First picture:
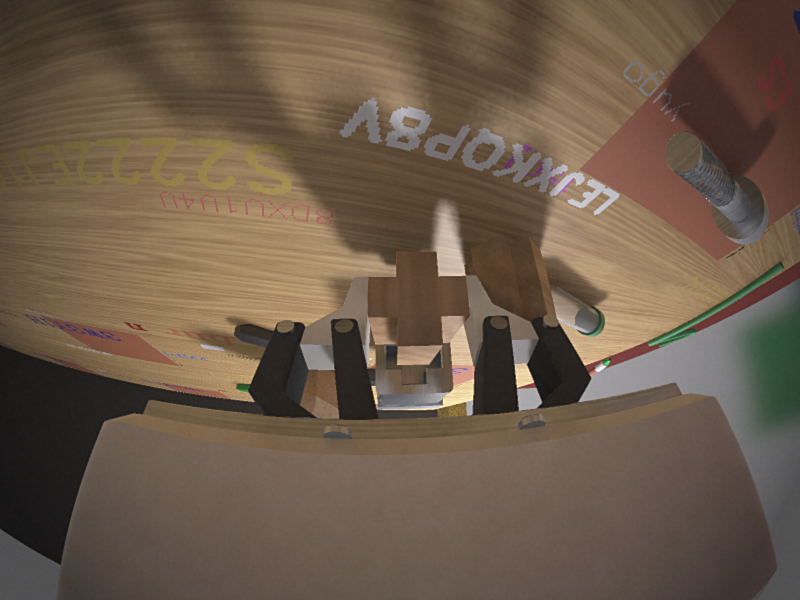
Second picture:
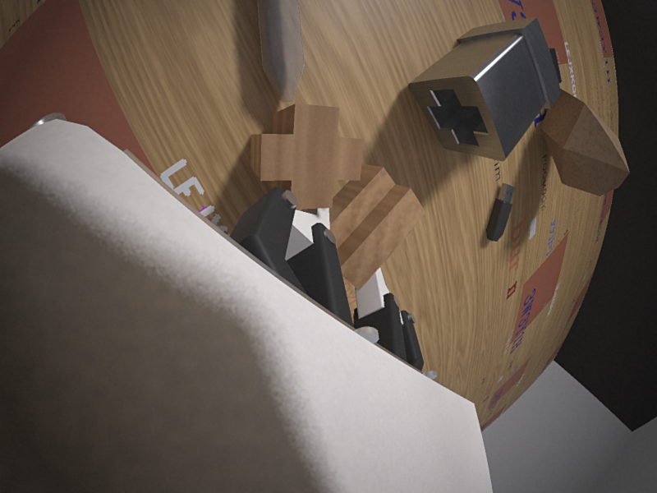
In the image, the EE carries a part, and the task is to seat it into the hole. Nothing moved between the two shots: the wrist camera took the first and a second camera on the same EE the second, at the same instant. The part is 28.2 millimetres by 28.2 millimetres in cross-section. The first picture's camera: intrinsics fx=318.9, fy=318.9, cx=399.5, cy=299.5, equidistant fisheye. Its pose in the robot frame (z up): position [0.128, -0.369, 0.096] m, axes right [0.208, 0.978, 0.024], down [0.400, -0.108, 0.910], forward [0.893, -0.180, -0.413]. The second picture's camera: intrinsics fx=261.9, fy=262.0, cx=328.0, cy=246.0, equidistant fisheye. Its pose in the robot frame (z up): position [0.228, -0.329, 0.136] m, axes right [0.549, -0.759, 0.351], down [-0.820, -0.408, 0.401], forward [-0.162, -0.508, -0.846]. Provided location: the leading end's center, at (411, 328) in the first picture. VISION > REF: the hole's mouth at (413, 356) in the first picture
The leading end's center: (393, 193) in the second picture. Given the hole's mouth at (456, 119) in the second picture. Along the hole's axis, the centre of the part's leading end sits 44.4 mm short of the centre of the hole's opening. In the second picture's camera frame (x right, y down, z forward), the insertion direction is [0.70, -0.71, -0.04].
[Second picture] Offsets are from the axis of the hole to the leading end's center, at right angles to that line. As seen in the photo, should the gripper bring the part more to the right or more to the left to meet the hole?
It should bring it more to the left.
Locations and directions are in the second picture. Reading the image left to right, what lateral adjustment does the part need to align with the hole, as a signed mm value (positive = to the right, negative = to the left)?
-3 mm
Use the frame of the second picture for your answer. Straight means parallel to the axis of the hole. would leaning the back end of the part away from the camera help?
yes
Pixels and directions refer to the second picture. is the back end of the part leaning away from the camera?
no
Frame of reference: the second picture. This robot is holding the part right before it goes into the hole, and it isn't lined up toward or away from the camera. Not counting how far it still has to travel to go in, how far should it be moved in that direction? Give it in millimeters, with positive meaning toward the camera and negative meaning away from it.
+1 mm
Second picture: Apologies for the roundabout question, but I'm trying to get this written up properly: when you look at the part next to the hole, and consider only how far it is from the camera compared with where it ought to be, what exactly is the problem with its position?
It's too far from the camera
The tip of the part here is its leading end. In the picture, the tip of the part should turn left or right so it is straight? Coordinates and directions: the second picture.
right
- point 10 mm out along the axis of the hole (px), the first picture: (414, 351)
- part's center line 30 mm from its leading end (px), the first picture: (417, 303)
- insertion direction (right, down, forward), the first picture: [-0.02, 0.41, 0.91]
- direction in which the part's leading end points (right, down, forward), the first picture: [-0.02, 0.34, 0.94]
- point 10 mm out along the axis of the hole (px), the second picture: (443, 132)
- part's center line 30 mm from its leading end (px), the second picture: (340, 251)
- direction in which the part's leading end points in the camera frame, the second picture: [0.67, -0.74, 0.03]
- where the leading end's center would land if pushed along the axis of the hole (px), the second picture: (459, 125)
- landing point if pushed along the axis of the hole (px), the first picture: (407, 356)
